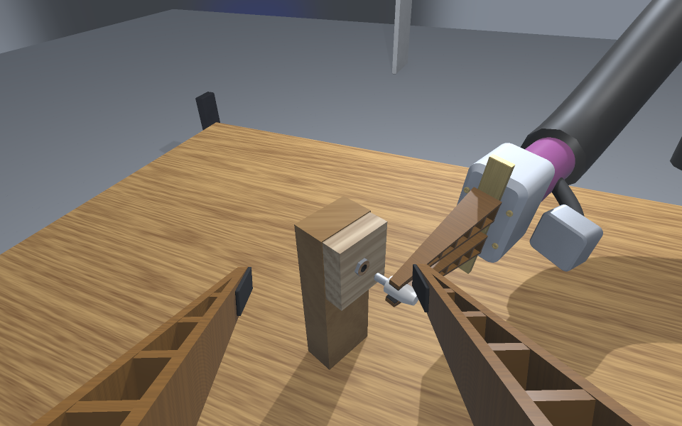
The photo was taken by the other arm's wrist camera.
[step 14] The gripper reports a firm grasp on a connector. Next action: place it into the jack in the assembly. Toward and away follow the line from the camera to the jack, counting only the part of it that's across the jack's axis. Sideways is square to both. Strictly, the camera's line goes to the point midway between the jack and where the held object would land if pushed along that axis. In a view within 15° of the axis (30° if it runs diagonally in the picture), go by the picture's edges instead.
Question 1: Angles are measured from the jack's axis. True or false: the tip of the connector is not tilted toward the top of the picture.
True
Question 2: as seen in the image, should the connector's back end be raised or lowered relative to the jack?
it should be lowered.
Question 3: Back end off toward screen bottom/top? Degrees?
Toward screen top, 2°
